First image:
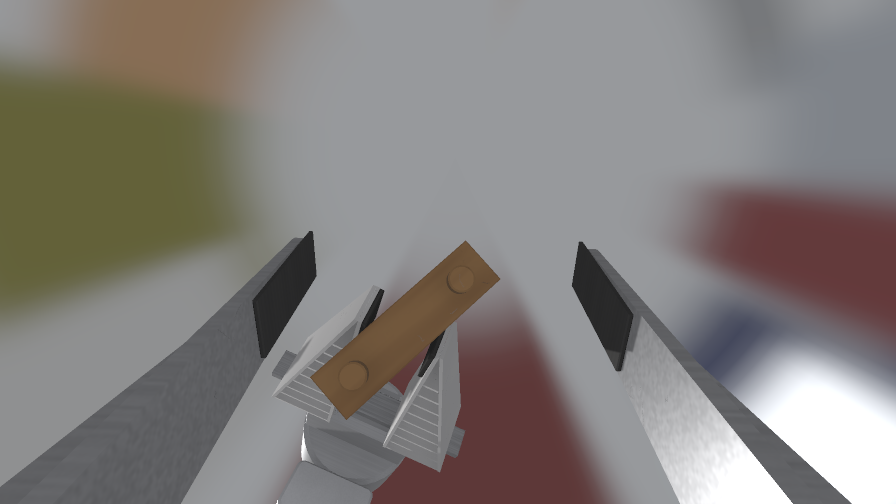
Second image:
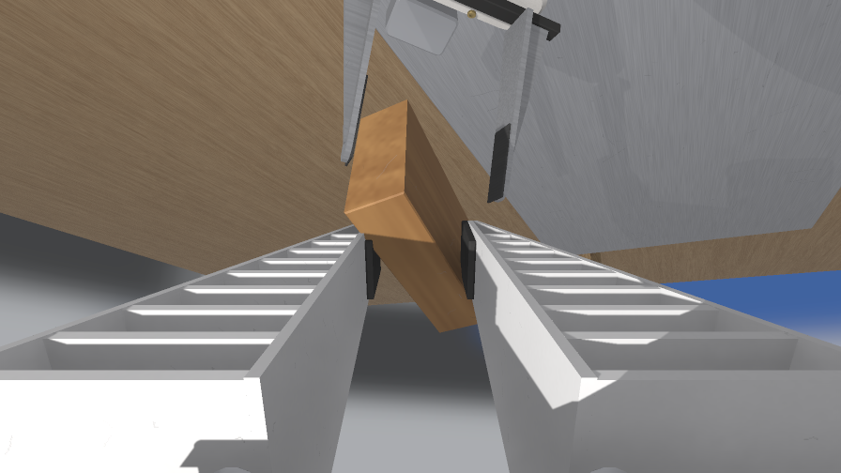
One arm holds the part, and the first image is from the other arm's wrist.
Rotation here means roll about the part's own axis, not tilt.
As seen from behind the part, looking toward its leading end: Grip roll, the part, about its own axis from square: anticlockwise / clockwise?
anticlockwise

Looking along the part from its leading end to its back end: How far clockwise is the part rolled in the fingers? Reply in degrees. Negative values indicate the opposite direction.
24

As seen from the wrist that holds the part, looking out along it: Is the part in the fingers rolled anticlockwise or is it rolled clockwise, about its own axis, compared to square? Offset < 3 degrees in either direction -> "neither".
anticlockwise
